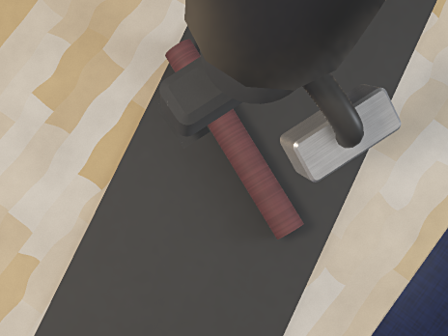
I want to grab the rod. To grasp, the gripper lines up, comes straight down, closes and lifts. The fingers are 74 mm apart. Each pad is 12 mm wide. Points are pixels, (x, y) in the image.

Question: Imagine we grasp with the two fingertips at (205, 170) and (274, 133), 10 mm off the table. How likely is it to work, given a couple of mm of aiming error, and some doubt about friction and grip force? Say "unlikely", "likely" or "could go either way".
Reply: likely
